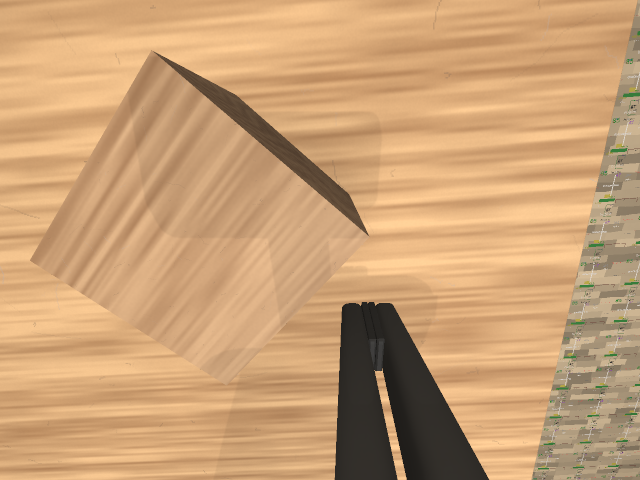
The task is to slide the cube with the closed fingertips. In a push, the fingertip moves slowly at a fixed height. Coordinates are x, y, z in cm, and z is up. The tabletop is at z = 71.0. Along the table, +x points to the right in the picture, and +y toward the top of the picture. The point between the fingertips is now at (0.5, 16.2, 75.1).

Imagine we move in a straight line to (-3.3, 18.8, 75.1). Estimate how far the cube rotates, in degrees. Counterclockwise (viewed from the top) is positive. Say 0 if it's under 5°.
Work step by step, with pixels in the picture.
The push goes from (367, 316) to (253, 245).
In the picture, it goes mostly left.
The center of mass is at (232, 218). Projected to the push's height, it's at (222, 226).
The push's line passes through the center of mass.
Pushing left, through the center of mass, slides it with almost no turn.
Answer: 0

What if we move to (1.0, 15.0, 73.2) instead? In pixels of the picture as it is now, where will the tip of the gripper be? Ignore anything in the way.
(371, 316)

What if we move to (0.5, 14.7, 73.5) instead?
(359, 326)

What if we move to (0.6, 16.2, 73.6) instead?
(363, 295)

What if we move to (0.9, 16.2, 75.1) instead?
(377, 316)

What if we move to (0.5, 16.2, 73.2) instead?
(360, 291)

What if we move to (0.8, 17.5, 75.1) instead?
(377, 284)

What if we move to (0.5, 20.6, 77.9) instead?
(397, 210)
